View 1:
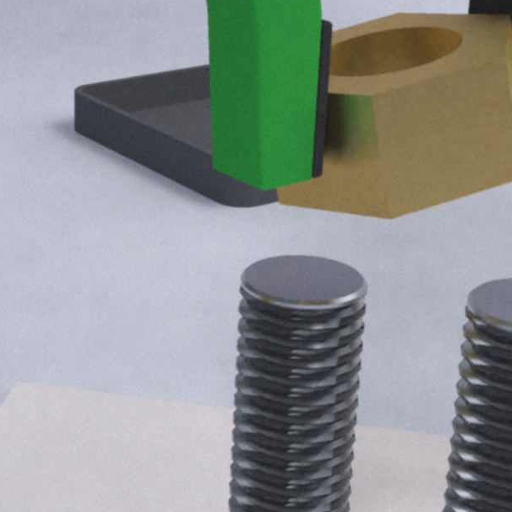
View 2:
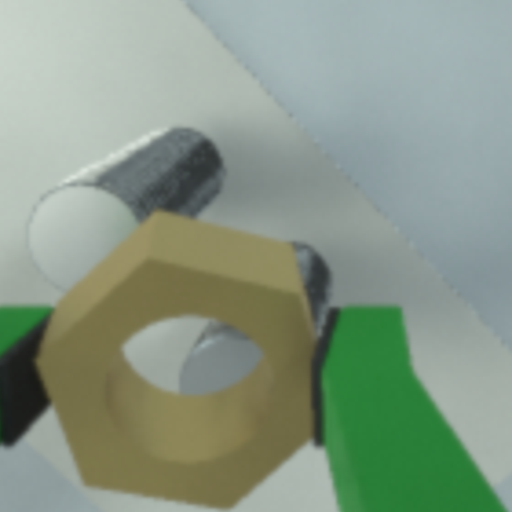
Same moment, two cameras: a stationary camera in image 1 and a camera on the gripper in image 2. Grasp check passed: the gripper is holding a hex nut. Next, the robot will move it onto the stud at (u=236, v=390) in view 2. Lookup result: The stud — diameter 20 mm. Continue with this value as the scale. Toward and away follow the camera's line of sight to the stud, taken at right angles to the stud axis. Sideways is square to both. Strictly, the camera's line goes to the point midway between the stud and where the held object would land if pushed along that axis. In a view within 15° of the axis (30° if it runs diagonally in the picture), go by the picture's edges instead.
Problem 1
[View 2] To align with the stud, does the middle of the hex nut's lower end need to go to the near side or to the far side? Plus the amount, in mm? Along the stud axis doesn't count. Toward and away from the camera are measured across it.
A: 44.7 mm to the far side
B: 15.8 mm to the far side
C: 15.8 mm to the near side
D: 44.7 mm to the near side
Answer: B
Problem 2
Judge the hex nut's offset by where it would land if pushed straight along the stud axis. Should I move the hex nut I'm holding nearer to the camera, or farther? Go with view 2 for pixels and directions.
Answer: I should move it farther.
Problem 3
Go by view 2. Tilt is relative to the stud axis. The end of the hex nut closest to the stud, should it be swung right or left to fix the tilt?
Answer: It should be swung right.
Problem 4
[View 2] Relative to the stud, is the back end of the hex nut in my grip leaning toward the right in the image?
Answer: Yes
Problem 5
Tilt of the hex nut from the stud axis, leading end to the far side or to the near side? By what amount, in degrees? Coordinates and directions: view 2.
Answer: near side, 1 degree
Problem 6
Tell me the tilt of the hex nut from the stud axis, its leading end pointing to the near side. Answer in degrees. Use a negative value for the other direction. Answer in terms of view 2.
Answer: 1
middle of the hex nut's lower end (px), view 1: x=403, y=168
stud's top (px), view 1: x=303, y=277
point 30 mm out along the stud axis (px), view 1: x=316, y=87
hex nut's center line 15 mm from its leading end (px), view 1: x=387, y=65
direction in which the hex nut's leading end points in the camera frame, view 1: [0.21, 0.90, 0.37]
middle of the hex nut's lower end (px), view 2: x=195, y=330
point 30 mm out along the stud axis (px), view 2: x=193, y=476
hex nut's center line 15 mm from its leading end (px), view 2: x=190, y=383
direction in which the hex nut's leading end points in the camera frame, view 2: [-0.18, -0.34, 0.92]
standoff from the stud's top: 22.9 mm
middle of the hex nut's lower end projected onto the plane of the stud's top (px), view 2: x=228, y=282
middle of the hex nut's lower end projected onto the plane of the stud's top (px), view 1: x=389, y=318
